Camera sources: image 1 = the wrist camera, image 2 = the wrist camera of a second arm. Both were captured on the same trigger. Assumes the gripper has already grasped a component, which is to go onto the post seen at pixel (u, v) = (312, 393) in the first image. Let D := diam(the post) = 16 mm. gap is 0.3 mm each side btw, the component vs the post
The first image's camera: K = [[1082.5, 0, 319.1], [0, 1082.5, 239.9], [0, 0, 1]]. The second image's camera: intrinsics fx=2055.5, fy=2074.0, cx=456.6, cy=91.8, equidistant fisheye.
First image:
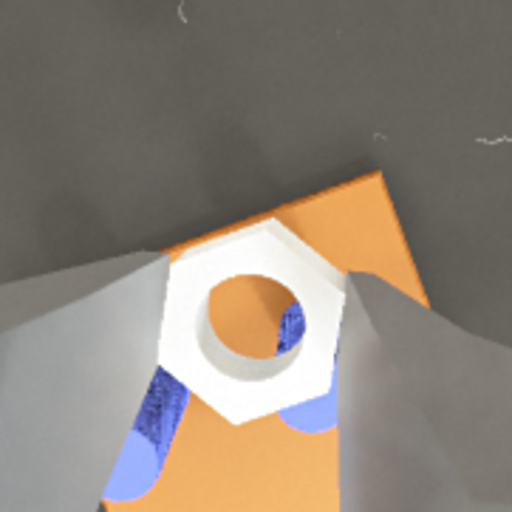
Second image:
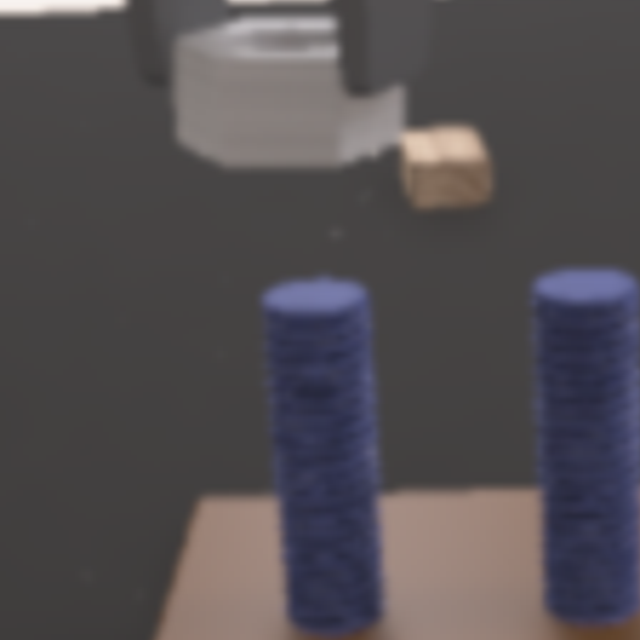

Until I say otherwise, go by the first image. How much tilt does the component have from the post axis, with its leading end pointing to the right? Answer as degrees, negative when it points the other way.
+3
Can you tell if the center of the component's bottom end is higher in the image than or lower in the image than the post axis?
Higher
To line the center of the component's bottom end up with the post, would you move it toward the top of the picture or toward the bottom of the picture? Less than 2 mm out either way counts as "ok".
Down
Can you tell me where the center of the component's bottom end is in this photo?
[259, 308]
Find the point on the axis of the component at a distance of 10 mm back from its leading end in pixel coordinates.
[252, 322]
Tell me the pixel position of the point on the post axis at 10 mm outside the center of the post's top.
[312, 410]
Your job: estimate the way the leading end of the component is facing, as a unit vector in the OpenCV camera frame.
[0.04, -0.15, 0.99]
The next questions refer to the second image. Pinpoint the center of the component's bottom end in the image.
[289, 142]
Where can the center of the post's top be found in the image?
[315, 295]
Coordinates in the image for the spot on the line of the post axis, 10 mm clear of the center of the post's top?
[310, 228]
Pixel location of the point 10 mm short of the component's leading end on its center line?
[287, 66]
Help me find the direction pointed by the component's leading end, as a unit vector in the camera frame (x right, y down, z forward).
[0.00, 0.98, 0.21]
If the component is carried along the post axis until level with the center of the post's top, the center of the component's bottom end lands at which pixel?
[301, 347]
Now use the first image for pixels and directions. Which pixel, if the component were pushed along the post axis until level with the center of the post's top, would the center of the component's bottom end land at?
[267, 274]
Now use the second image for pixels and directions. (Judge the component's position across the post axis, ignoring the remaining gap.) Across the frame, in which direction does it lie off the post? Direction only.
left
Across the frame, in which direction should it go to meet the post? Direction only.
right
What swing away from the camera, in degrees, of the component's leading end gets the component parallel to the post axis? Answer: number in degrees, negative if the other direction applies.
-1
